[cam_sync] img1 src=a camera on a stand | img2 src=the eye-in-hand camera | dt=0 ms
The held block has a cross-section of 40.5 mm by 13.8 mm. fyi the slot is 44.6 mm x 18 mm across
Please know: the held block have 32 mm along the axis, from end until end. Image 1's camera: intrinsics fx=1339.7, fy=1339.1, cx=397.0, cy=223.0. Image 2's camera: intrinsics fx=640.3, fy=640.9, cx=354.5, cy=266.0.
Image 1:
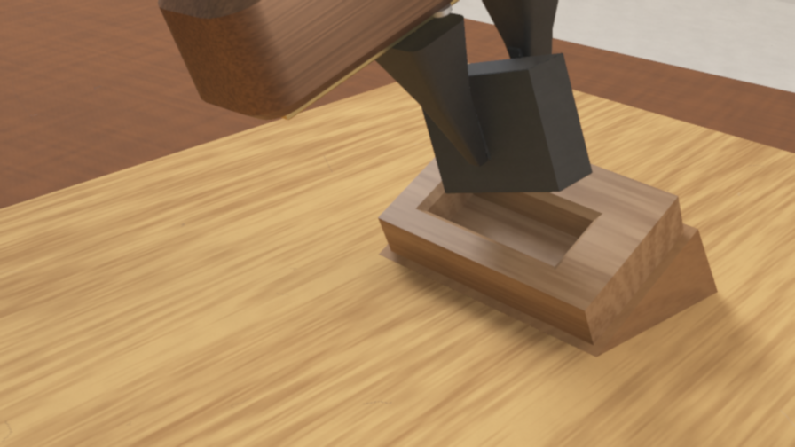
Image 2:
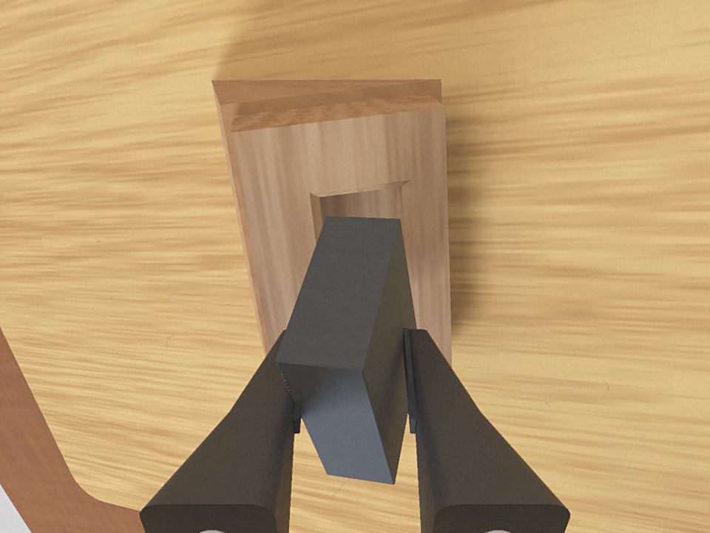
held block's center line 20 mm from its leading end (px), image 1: (497, 111)
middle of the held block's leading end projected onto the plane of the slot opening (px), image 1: (527, 220)
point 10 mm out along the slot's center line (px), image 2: (376, 308)
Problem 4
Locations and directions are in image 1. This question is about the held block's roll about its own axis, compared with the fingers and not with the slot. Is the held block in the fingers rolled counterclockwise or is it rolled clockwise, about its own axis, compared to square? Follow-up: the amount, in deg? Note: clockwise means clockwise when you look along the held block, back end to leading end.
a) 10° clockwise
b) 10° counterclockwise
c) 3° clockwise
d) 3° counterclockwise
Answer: b
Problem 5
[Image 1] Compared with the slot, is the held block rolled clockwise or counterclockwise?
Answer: counterclockwise
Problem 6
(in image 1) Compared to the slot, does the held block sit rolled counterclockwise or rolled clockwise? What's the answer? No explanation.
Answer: counterclockwise
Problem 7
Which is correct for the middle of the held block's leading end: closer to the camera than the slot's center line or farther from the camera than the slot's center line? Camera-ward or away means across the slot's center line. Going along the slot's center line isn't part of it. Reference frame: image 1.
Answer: closer
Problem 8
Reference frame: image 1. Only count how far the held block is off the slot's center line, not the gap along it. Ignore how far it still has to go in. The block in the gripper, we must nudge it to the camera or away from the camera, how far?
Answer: Away from the camera, 6 mm.
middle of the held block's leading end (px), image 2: (378, 288)
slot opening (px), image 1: (506, 211)
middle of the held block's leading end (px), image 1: (516, 183)
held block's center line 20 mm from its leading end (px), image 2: (356, 371)
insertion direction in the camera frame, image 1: [0.26, 0.67, 0.70]
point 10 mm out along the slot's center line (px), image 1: (499, 186)
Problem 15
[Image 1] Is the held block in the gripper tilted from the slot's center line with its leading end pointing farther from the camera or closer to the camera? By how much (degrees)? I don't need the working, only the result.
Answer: 30° closer
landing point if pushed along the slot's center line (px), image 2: (368, 257)
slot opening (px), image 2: (370, 286)
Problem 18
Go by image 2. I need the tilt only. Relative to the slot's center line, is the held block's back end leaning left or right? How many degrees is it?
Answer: 24° left
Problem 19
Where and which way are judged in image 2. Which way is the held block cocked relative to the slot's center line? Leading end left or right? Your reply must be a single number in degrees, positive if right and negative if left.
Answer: 24
